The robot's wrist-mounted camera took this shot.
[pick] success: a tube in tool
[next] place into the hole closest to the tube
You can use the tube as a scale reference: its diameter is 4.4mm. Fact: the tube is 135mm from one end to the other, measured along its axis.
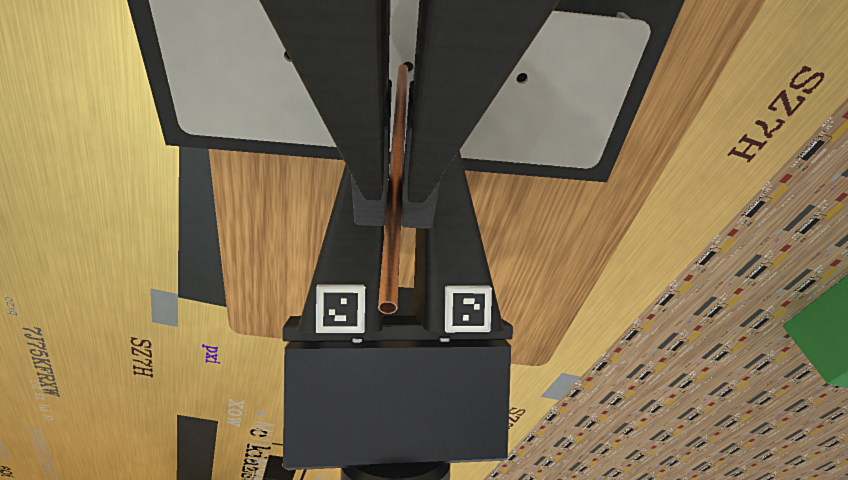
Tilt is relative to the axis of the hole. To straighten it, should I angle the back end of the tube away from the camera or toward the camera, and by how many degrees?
Toward the camera, 3 degrees

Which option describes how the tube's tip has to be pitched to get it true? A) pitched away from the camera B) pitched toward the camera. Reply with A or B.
A

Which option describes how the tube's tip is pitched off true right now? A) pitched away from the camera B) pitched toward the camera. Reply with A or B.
B

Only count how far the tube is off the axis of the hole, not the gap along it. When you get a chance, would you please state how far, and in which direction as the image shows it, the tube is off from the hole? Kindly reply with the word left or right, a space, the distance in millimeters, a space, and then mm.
left 2.2 mm

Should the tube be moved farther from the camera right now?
Yes

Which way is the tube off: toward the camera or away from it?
Toward the camera, 1.7 mm.
